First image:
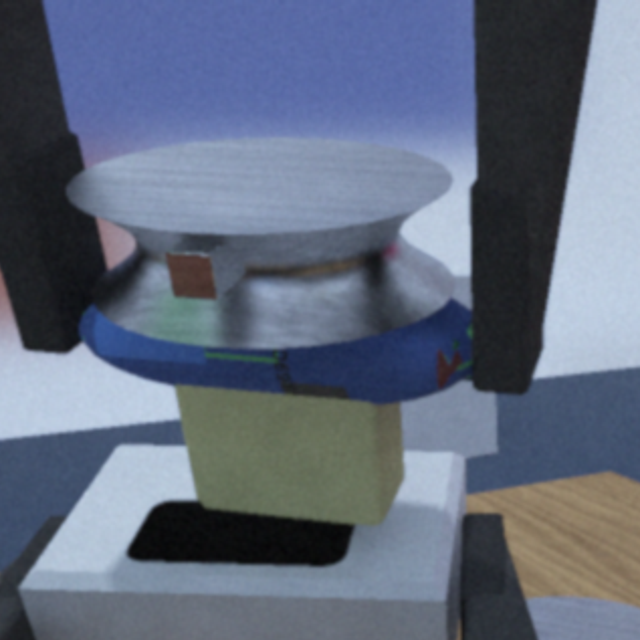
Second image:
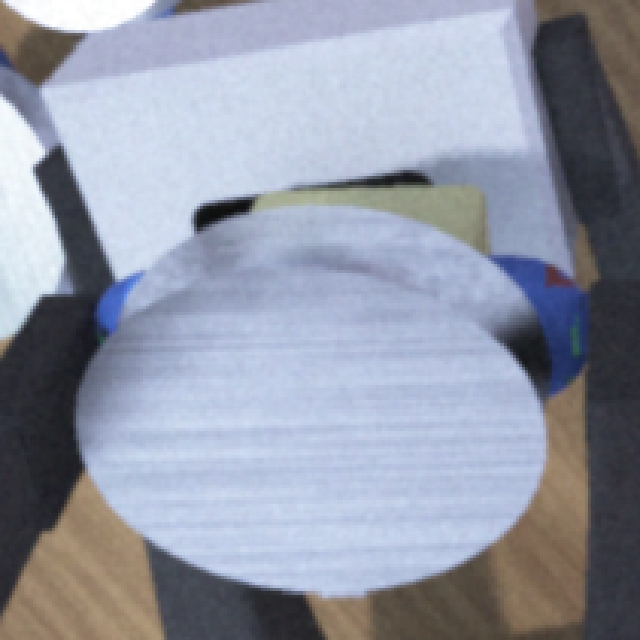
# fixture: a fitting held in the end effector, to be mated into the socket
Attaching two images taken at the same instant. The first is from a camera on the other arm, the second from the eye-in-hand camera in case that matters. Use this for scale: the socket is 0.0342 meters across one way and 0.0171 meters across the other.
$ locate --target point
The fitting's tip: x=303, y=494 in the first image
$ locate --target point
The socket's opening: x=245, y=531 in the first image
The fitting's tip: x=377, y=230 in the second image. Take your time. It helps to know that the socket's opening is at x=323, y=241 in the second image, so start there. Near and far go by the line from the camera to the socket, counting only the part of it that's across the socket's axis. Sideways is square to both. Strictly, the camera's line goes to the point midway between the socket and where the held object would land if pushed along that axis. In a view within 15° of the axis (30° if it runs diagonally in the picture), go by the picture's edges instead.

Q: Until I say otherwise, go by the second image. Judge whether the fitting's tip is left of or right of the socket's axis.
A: Right

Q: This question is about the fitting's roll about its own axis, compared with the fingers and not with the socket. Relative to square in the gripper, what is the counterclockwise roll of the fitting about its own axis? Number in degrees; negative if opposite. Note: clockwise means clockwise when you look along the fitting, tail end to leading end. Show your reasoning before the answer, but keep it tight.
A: Across its leading end, its midline runs from x=270, y=233 to x=484, y=226
Square in the fingers, that would run from x=270, y=233 to x=484, y=227
So it's rolled about 0°
=> 0

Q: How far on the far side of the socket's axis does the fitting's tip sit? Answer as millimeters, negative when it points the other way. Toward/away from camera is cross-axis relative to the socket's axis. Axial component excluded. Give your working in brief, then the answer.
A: The second image: leading end at x=377, y=230, socket at x=323, y=241
The first image: leading end at x=303, y=494, socket at x=245, y=531
Let g be the gap along the axis, d the offset away from the second image's camera, and s the offset to the right in the second image
s ≈ 6.3 mm
In the second image it looks -3.8 mm out along the axis: 0.5 g + 0.87 d - 0.03 s = -3.8
In the first image it looks 4.3 mm out along the axis: 0.83 g - 0.35 d - 0.44 s = 4.3
Solving: g = 5.4 mm, d = -7.3 mm
=> -7.3

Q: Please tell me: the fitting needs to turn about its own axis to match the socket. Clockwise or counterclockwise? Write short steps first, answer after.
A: Across its leading end, its midline runs from x=270, y=233 to x=484, y=226
Matched to the socket, that would run from x=273, y=247 to x=482, y=213
So it's rolled about 8° clockwise
=> Counterclockwise
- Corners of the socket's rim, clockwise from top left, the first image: x=155, y=498, x=361, y=504, x=343, y=567, x=119, y=561
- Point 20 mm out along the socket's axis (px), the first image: x=225, y=420
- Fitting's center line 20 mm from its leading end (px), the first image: x=288, y=379
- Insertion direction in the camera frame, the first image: [0.00, 0.82, 0.57]
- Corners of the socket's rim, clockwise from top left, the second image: x=184, y=206, x=429, y=166, x=458, y=275, x=223, y=312
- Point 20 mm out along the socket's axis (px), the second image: x=296, y=314
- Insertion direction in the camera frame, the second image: [-0.01, -0.51, 0.86]
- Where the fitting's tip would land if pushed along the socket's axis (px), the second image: x=382, y=212
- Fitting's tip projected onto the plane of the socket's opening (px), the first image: x=306, y=522
